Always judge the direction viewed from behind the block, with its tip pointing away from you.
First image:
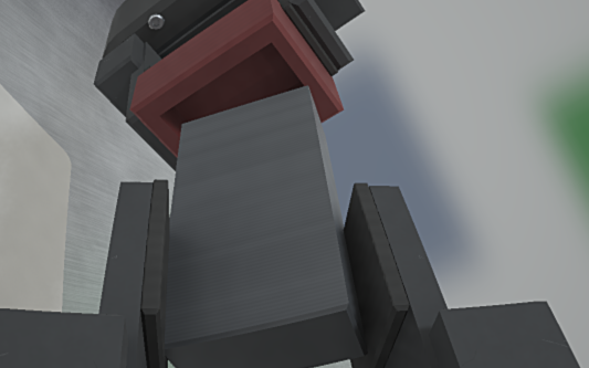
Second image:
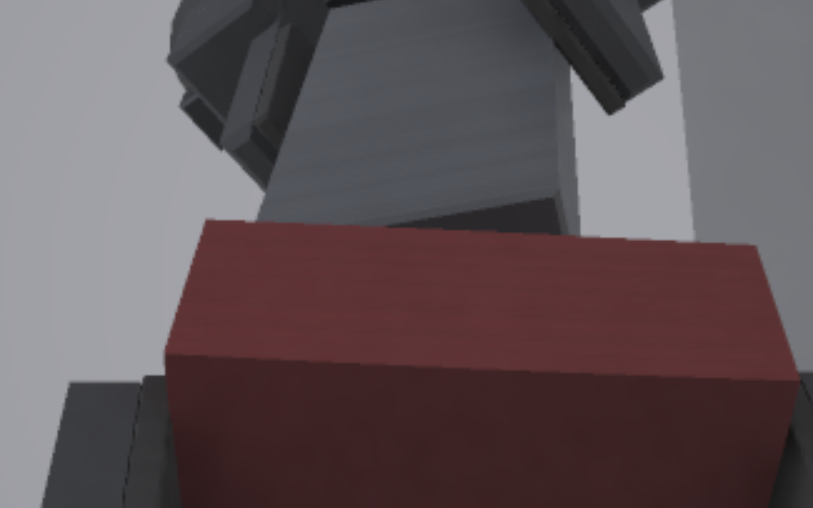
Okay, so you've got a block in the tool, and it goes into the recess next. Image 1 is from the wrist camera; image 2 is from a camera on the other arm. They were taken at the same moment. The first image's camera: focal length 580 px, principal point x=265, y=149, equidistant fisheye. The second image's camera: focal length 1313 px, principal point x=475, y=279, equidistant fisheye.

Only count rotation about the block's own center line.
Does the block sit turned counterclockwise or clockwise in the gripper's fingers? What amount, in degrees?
23.6° counterclockwise
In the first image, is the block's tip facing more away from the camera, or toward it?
away
